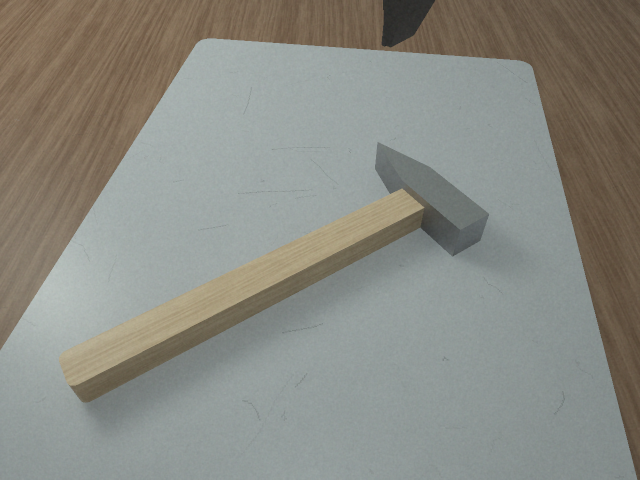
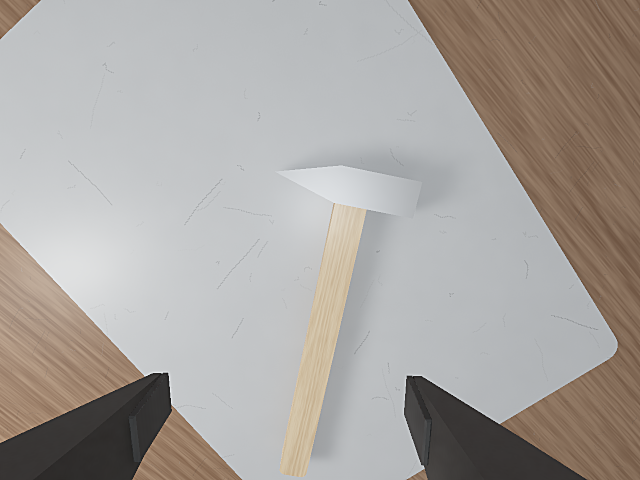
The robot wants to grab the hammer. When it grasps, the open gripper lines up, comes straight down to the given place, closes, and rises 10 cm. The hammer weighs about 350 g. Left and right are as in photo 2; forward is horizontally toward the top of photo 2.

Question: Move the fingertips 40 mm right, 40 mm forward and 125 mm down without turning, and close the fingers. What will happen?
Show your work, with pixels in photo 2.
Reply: Open fingertips: (309, 216) and (422, 217)
Their height above the table: 14 mm
Way in: clear.
The fingers overlap it by 9 mm from their tips.
Width at the pads: 53 mm
Once gripped, the pads press on it about 10° from head-on.
Weight: about 350 g
Center of mass: (352, 211), 13 mm horizontally from the middle of where it's gripped
The pads can hold that.
Answer: It's held firmly, and lifts cleanly.

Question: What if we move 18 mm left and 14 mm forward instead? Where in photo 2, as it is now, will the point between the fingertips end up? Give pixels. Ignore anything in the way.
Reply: (230, 352)

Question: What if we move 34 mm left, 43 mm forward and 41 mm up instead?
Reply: (65, 325)

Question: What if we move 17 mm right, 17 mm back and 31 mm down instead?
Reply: (334, 381)
